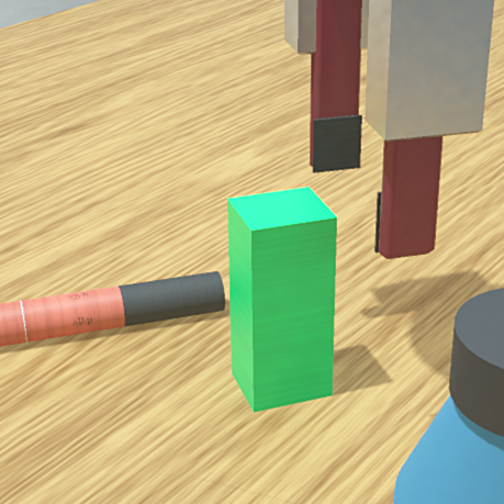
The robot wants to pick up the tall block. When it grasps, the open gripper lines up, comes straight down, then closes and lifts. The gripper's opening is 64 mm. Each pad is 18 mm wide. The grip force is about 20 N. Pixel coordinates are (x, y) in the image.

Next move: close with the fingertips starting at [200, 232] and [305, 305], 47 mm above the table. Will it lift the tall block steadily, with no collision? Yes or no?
Yes
